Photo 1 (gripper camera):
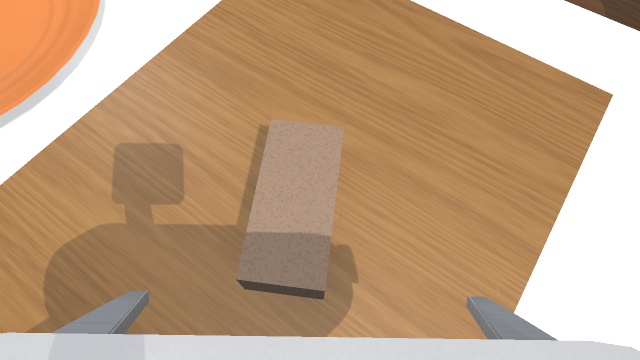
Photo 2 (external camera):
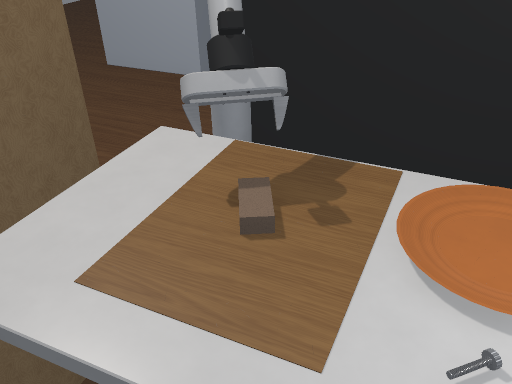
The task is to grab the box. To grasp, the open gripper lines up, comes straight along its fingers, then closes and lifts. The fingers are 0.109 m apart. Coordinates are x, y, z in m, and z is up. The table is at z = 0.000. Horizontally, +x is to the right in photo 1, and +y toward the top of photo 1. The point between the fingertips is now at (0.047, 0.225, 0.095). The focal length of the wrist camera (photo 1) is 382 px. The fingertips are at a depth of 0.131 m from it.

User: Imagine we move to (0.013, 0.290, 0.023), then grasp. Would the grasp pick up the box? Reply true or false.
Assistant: true

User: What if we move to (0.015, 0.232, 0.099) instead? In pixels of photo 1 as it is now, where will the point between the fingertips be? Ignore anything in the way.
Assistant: (212, 275)

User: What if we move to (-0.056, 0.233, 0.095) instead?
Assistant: (10, 275)

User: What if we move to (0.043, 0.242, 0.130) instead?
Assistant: (292, 216)

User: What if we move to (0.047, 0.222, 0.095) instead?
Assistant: (308, 309)

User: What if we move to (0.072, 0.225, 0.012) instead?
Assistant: (355, 323)

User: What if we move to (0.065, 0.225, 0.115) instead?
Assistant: (366, 288)

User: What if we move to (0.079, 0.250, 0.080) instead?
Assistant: (385, 241)

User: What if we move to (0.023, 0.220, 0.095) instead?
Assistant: (234, 313)
